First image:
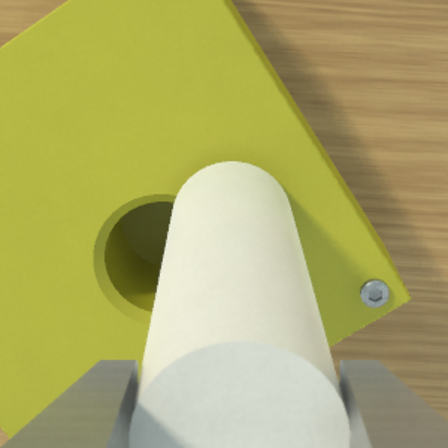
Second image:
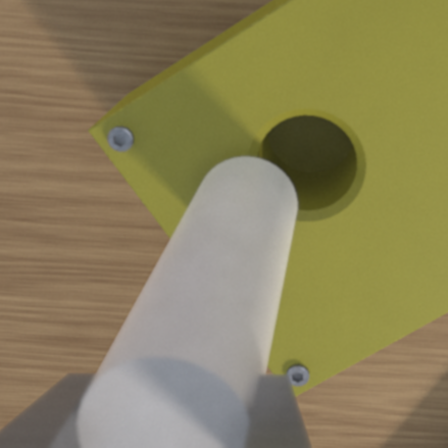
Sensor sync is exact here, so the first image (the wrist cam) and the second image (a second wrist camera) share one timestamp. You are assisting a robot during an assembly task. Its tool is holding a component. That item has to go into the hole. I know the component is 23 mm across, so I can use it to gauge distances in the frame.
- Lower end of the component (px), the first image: (231, 220)
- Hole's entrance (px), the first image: (162, 261)
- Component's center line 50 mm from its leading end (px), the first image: (235, 317)
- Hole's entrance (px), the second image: (306, 166)
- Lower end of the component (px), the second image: (247, 204)
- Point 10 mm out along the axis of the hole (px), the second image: (304, 180)
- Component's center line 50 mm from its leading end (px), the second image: (210, 306)
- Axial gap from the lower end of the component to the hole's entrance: 1.5 mm
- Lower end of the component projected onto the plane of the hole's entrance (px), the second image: (248, 201)
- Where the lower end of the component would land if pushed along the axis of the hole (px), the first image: (231, 218)

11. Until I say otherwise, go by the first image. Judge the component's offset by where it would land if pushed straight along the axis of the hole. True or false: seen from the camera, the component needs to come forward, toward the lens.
False

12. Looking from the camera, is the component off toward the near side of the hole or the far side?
Near side

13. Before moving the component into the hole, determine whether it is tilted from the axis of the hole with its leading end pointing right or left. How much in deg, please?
Left, 1.0°

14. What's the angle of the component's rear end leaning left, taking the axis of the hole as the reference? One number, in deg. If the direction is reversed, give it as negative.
-1.0

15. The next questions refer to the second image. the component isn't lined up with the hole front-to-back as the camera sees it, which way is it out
back, away from the camera

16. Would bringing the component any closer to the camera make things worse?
No
